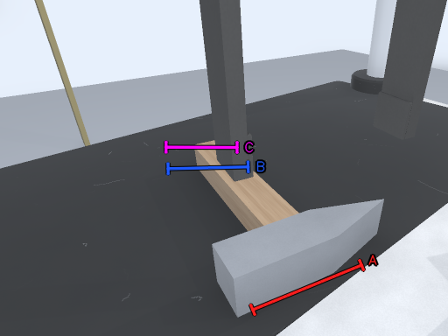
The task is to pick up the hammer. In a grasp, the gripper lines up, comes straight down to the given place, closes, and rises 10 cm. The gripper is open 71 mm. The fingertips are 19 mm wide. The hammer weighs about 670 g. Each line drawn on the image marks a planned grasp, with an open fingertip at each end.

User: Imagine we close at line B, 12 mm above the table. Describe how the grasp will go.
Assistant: It swings in the fingers, since they grip too far from its center of mass.
